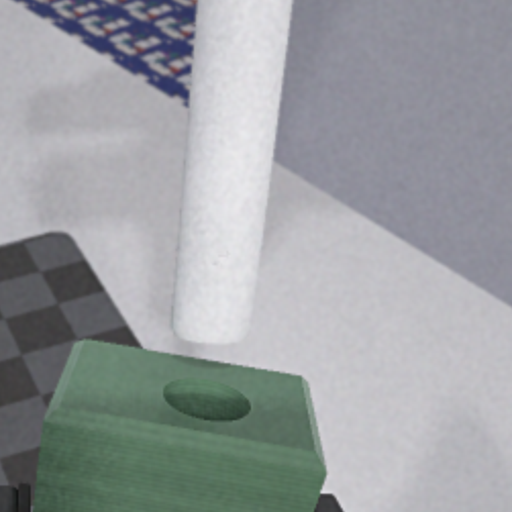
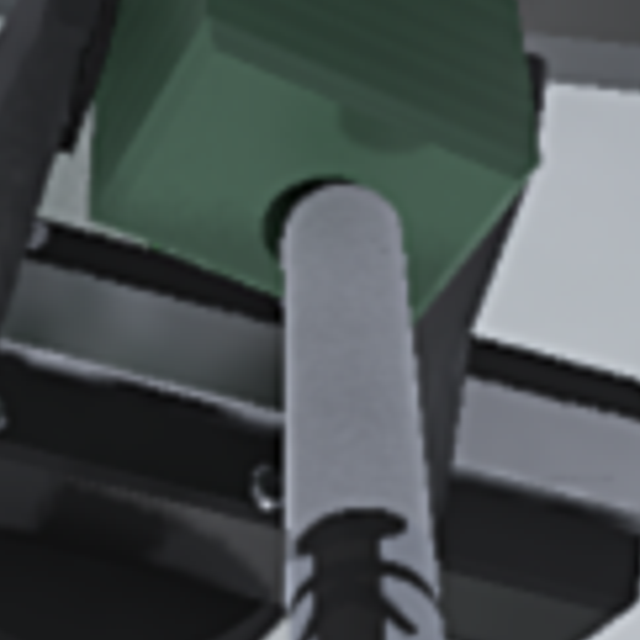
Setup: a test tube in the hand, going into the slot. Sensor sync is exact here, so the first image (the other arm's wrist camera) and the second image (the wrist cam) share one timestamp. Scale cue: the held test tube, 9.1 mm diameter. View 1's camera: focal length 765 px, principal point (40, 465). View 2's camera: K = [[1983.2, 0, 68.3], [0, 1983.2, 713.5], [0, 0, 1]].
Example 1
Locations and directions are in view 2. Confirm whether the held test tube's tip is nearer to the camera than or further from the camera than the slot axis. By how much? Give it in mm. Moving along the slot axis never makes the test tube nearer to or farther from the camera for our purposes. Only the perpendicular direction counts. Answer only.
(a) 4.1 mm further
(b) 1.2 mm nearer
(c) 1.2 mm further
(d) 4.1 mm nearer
d
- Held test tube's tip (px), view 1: (209, 335)
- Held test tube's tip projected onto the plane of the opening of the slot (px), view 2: (339, 184)
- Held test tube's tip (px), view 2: (342, 232)
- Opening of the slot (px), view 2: (322, 227)

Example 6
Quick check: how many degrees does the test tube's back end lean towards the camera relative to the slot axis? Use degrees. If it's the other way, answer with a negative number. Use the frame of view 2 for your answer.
+11
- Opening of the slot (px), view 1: (206, 399)
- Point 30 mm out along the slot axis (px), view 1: (274, 116)
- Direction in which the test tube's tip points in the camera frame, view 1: [-0.02, 0.92, 0.39]
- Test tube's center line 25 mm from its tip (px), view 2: (351, 408)
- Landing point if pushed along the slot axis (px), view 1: (198, 381)
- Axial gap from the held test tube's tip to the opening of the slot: 6.0 mm
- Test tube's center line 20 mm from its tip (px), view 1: (229, 147)

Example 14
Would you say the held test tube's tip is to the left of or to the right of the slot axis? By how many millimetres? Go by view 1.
1.3 mm left

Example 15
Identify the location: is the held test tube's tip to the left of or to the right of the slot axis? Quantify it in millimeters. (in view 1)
1.3 mm left
